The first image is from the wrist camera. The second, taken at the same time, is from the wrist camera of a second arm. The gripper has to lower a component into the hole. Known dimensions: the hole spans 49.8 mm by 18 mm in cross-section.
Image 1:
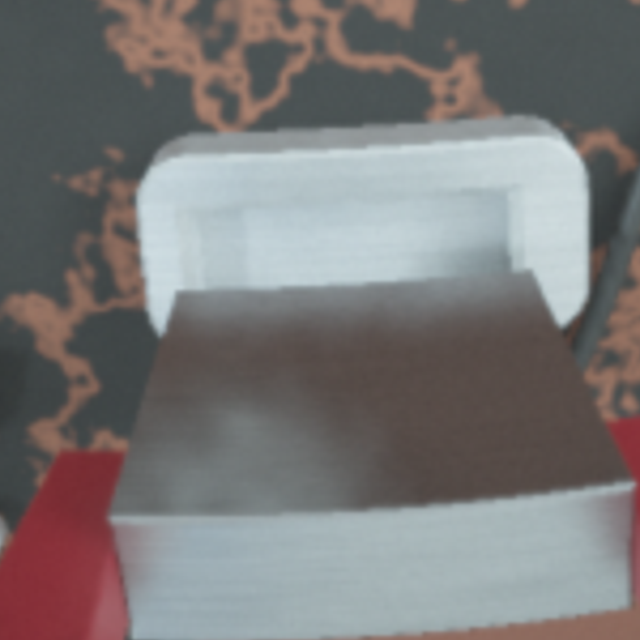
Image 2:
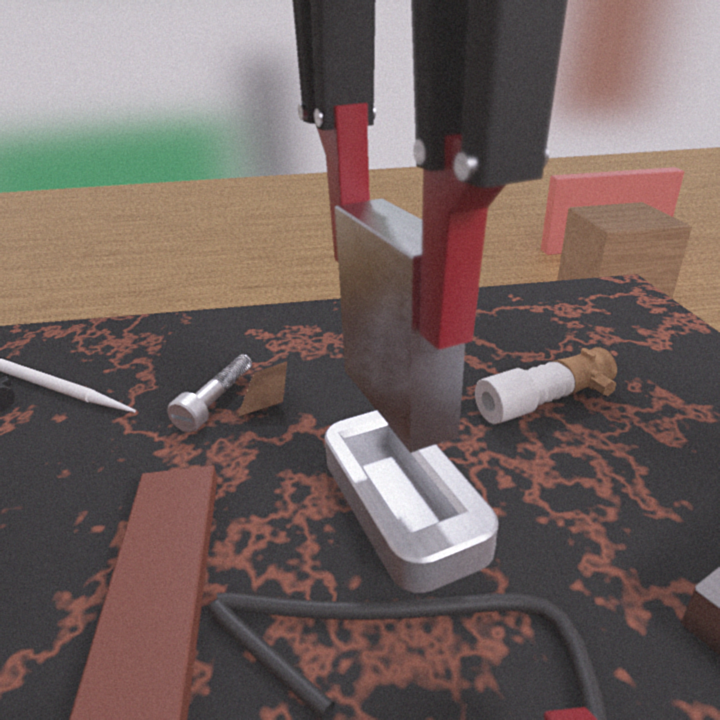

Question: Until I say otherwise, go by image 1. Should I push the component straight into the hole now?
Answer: Yes. It's lined up and straight, so push it straight in.
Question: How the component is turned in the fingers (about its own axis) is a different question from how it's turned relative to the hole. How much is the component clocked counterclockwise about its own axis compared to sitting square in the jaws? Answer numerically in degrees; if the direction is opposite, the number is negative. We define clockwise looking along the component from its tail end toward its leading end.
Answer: 0
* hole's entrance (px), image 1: (353, 261)
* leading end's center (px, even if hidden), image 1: (358, 332)
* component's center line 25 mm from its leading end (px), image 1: (364, 420)
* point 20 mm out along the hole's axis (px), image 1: (356, 312)
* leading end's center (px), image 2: (396, 402)
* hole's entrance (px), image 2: (396, 467)
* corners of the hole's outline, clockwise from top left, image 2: (344, 433), (388, 420), (459, 509), (407, 528)
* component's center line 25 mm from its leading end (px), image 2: (396, 331)
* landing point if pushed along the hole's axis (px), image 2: (396, 467)
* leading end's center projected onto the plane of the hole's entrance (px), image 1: (353, 261)
